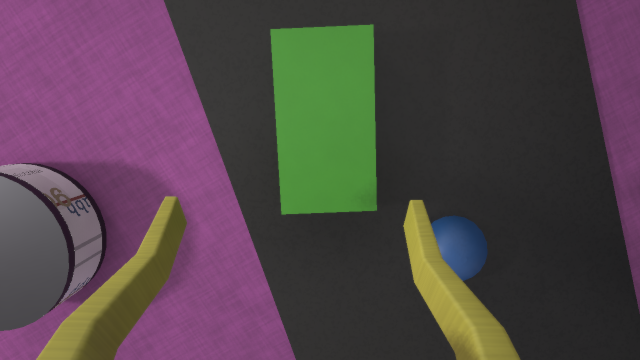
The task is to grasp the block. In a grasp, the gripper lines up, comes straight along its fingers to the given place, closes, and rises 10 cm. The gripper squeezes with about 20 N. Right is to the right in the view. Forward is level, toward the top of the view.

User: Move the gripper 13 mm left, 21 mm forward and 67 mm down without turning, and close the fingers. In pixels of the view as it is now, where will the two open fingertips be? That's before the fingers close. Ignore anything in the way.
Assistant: (200, 144) and (358, 146)

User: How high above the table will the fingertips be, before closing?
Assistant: 9 mm

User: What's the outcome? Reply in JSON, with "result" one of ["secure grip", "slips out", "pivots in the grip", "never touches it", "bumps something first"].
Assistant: {"result": "bumps something first"}

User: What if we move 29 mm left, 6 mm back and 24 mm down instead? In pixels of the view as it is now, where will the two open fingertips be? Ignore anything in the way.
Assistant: (138, 210) and (330, 213)

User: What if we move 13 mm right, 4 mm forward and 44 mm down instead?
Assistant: (239, 182) and (413, 185)

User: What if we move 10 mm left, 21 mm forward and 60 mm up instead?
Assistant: (36, 185) and (422, 191)

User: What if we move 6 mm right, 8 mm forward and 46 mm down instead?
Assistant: (226, 173) and (399, 176)
